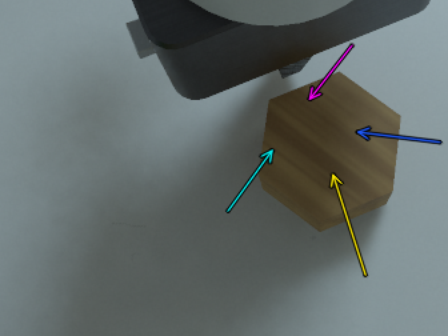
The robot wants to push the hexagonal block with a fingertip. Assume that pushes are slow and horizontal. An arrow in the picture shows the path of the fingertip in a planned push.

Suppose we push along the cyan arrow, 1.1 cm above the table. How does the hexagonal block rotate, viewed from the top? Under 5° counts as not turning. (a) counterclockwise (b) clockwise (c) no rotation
b
